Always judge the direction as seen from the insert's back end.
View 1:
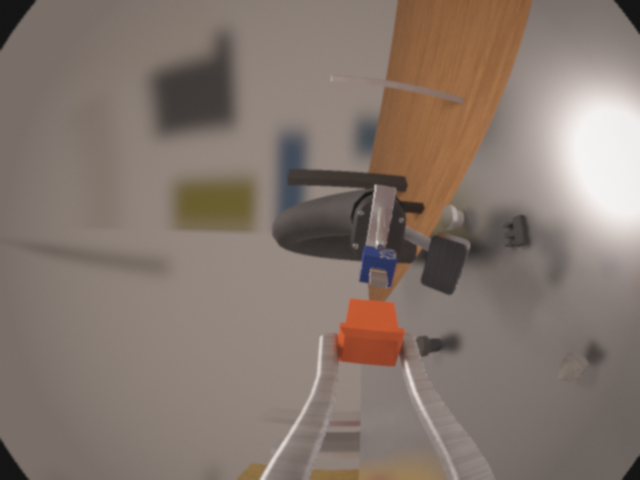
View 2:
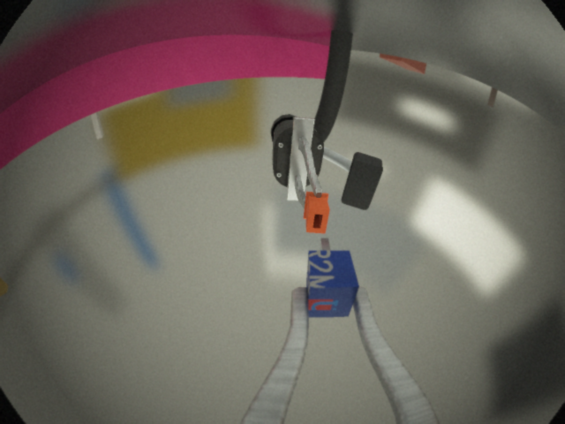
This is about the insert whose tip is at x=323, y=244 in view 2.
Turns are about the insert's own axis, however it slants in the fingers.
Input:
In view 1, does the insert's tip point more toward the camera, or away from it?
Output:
toward
